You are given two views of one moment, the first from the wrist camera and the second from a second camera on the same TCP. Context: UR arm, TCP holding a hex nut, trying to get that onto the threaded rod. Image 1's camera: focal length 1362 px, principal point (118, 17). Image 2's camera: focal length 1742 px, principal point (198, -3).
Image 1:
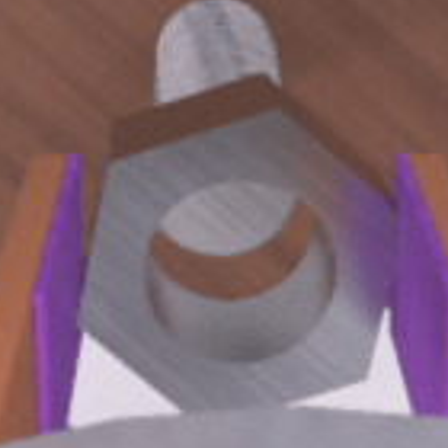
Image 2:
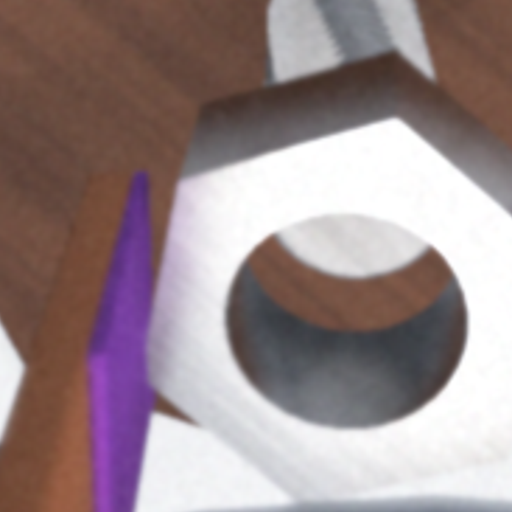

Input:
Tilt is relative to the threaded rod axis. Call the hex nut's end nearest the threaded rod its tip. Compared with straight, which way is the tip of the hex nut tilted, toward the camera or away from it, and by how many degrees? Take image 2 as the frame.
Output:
Toward the camera, 3°

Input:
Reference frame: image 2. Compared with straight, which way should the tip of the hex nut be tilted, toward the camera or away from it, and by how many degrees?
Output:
Away from the camera, 3°

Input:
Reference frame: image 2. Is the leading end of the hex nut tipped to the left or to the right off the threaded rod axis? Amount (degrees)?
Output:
Right, 3 deg

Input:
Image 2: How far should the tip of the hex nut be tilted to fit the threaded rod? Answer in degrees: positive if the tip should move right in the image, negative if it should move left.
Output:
-3°

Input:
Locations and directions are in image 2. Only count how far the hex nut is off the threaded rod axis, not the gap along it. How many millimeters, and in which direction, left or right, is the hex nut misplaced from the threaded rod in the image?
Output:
0.8 mm, left

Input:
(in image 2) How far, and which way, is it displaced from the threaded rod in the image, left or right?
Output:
0.8 mm left
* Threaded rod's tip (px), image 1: (220, 187)
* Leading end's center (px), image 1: (228, 219)
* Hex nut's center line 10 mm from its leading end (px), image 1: (235, 249)
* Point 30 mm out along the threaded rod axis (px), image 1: (225, 295)
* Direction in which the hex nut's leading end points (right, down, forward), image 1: [0.01, -0.19, 0.98]
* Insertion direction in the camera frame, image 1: [0.06, -0.26, 0.96]
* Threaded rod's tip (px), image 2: (357, 189)
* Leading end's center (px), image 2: (351, 231)
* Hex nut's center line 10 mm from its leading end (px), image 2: (348, 282)
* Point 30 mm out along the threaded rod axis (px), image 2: (367, 323)
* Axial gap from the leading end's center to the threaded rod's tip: 10.3 mm
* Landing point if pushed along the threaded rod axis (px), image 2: (349, 191)
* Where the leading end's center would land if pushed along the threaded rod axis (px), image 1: (227, 186)

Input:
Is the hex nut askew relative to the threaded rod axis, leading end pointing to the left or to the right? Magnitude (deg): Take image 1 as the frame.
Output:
Left, 3 deg
